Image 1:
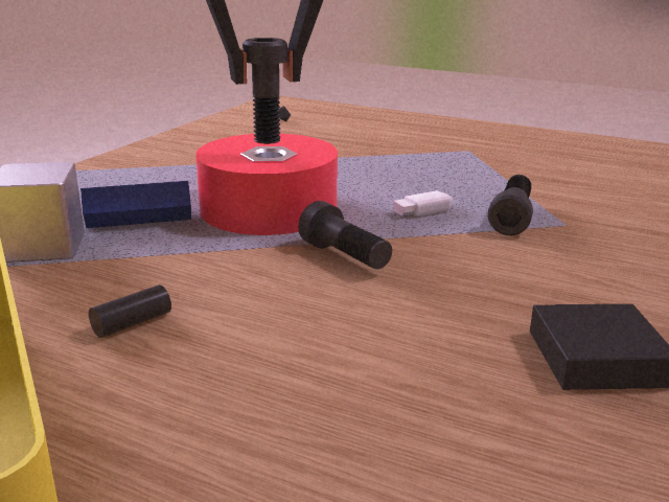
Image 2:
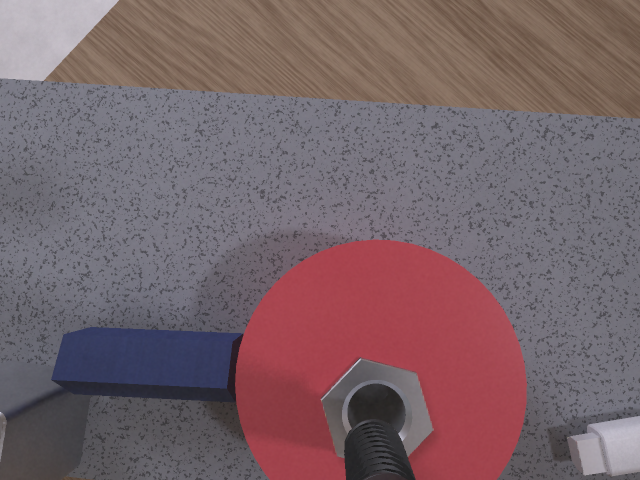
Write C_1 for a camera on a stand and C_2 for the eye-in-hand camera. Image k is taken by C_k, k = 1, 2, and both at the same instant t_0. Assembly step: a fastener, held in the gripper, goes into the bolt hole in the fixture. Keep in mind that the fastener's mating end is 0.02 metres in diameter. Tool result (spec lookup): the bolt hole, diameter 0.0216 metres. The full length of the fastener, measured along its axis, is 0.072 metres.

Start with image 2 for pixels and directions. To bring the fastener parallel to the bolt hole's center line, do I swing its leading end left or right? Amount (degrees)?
0°

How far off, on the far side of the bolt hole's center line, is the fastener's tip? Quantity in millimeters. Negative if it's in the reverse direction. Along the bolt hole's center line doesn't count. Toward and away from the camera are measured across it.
5.6

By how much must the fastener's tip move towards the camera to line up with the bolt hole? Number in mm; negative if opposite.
5.6

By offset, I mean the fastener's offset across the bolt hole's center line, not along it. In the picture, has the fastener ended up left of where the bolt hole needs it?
Yes

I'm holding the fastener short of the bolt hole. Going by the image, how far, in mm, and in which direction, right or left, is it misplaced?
3.5 mm, left
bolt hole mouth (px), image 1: (269, 153)
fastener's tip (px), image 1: (267, 140)
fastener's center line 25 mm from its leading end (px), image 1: (266, 106)
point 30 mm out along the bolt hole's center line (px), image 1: (267, 113)
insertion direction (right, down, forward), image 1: [-0.01, 0.91, 0.41]
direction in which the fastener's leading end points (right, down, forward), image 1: [-0.01, 0.91, 0.41]
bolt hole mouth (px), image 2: (376, 415)
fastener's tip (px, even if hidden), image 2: (373, 447)
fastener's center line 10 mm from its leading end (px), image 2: (376, 463)
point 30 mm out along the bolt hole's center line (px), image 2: (386, 456)
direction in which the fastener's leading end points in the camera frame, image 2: [0.04, 0.05, 1.00]
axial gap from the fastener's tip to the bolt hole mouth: 11.4 mm
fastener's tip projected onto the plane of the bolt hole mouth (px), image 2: (370, 432)
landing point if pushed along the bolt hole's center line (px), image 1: (267, 155)
